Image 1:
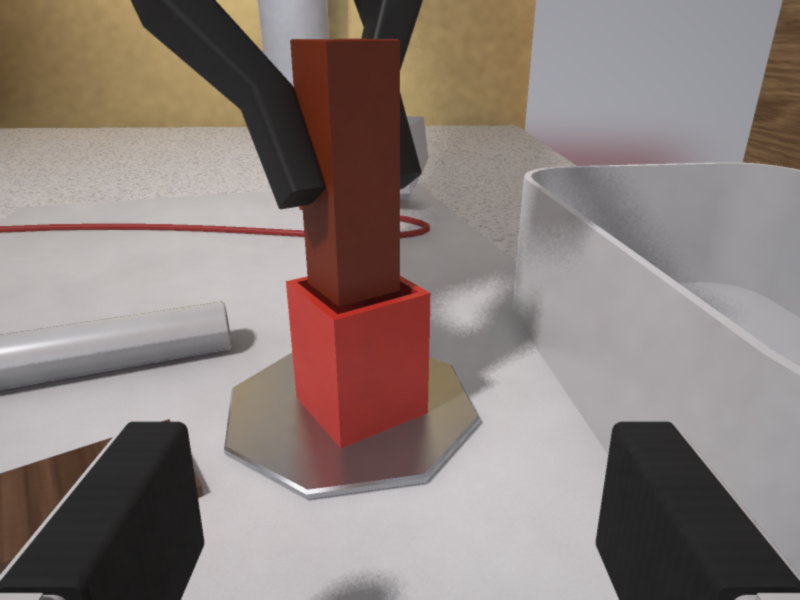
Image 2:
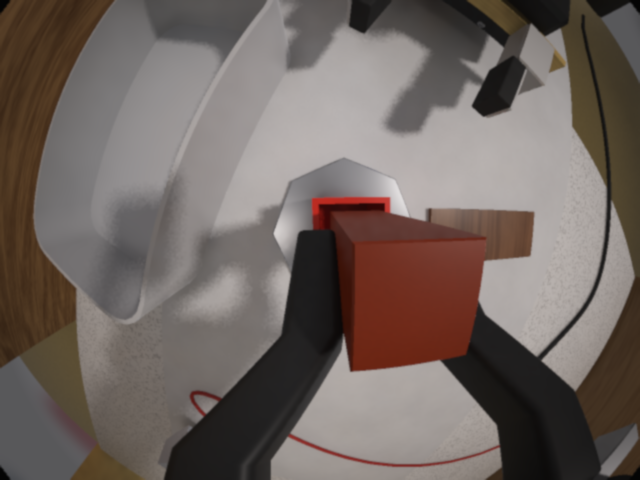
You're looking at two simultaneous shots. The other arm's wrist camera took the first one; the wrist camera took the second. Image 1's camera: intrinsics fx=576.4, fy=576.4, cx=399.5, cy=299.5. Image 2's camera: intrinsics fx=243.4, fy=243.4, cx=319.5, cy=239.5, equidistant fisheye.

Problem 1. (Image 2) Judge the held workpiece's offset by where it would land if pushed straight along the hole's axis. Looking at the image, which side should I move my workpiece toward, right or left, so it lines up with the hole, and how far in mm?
Left, 1 mm
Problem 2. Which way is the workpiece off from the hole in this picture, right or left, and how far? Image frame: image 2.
Right, 1 mm
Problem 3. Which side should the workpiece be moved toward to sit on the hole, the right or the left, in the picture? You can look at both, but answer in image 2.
left
